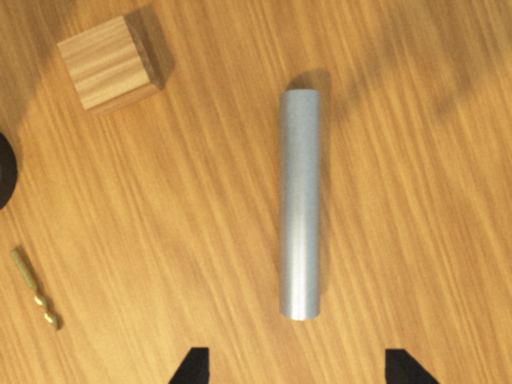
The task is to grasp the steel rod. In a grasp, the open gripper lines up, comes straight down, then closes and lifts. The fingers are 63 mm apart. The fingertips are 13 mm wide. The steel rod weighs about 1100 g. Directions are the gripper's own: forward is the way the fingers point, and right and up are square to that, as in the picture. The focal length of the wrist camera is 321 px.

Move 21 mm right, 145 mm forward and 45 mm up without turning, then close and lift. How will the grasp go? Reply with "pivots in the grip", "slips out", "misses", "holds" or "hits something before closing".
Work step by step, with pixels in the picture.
Open fingertips: [265, 203] and [344, 203]
Their height above the table: 8 mm
Way in: clear.
The fingers overlap it by 24 mm from their tips.
Width at the pads: 32 mm
Once gripped, the pads press on it head-on.
Weight: about 1100 g
Center of mass: [299, 204], 0 mm horizontally from the middle of where it's gripped
The pads can hold that.
Answer: holds

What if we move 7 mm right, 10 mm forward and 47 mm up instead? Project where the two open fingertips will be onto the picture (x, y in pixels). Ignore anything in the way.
[229, 230] and [393, 229]
